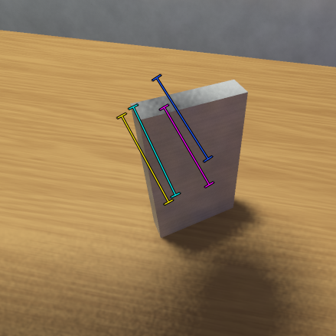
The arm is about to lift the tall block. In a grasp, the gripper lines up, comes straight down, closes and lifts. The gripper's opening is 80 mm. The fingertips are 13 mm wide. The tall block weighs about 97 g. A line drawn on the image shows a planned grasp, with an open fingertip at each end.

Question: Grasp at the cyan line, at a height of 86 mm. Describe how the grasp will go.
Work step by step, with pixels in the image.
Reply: Open fingertips: (133, 106) and (175, 195)
Way in: clear.
The fingers overlap it by 24 mm from their tips.
Width at the pads: 15 mm
Once gripped, the pads press on it head-on.
Weight: about 97 g
Center of mass: (193, 167), 28 mm horizontally from the middle of where it's gripped
The pads can hold that.
Answer: It's held firmly, and lifts cleanly.
